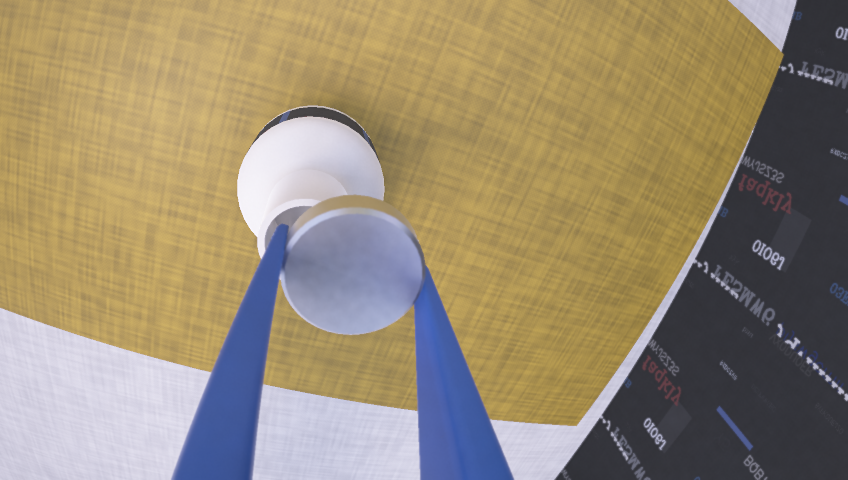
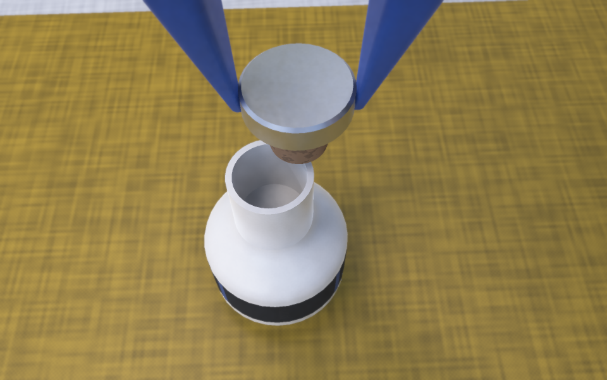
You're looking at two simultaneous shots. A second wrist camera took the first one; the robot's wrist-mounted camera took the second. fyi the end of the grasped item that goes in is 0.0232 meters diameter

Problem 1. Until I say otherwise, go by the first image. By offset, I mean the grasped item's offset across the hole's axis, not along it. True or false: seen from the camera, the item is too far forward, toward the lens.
True
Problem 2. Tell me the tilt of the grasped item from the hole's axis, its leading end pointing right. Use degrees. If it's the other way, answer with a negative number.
0
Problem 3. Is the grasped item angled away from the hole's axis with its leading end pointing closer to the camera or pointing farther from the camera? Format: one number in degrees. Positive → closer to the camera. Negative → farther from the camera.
-1
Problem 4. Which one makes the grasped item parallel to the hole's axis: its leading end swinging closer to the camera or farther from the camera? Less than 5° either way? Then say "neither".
neither
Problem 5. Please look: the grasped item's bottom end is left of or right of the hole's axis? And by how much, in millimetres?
11.9 mm right
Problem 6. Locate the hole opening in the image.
[305, 244]
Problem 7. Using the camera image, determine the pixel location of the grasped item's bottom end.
[348, 229]
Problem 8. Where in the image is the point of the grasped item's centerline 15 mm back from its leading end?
[351, 255]
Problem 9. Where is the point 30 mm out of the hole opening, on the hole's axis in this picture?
[301, 304]
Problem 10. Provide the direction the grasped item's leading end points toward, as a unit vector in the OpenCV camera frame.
[-0.18, -0.44, 0.88]
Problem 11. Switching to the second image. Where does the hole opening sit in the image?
[269, 175]
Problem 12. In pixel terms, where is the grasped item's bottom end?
[298, 140]
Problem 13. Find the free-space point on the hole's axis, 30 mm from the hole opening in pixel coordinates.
[262, 113]
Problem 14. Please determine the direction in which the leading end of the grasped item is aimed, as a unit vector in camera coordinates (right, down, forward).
[0.01, 0.52, 0.85]
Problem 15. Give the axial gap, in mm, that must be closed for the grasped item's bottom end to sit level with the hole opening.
4.5 mm
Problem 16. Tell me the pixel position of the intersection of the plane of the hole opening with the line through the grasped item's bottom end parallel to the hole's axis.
[298, 148]
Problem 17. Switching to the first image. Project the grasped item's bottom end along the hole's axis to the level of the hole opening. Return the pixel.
[348, 223]
